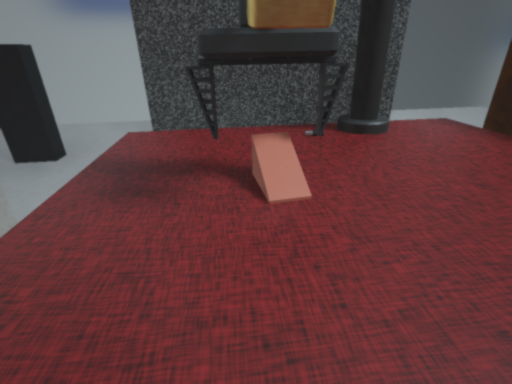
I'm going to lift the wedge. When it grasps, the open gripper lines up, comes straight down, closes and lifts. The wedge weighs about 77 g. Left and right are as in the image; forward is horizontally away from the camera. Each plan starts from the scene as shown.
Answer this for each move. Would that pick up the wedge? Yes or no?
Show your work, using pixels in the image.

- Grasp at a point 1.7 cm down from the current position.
Open fingertips: (219, 152) and (315, 149)
Their height above the table: 2.9 cm
Way in: clear.
The fingers overlap it by 1.8 cm from their tips.
Width at the pads: 4.5 cm
Once gripped, the pads press on it about 5° from head-on.
Weight: about 77 g
Center of mass: (276, 167), 1.7 cm horizontally from the middle of where it's gripped
The pads can hold that.
Answer: Yes

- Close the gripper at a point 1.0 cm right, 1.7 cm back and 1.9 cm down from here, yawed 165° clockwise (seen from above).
Open fingertips: (227, 163) and (322, 151)
Their height above the table: 2.8 cm
Way in: clear.
The fingers overlap it by 0.8 cm from their tips.
Width at the pads: 4.2 cm
Once gripped, the pads press on it about 5° from head-on.
Weight: about 77 g
Center of mass: (276, 167), 0.2 cm horizontally from the middle of where it's gripped
The pads can hold that.
Answer: Yes

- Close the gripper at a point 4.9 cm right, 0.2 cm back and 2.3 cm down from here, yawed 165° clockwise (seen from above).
Open fingertips: (265, 161) and (353, 150)
Their height above the table: 2.3 cm
Way in: a finger hits the wedge at (264, 149).
Answer: No

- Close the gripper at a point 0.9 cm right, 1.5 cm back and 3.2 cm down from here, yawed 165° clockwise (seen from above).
Open fingertips: (227, 175) and (320, 162)
Their height above the table: 1.4 cm
Way in: clear.
The fingers overlap it by 2.3 cm from their tips.
Width at the pads: 4.3 cm
Once gripped, the pads press on it about 5° from head-on.
Weight: about 77 g
Center of mass: (276, 167), 0.2 cm horizontally from the middle of where it's gripped
The pads can hold that.
Answer: Yes

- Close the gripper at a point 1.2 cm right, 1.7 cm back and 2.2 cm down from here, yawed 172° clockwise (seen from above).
Open fingertips: (229, 164) and (326, 156)
Their height above the table: 2.5 cm
Way in: clear.
The fingers overlap it by 1.1 cm from their tips.
Width at the pads: 4.1 cm
Once gripped, the pads press on it head-on.
Weight: about 77 g
Center of mass: (276, 167), 0.1 cm horizontally from the middle of where it's gripped
The pads can hold that.
Answer: Yes
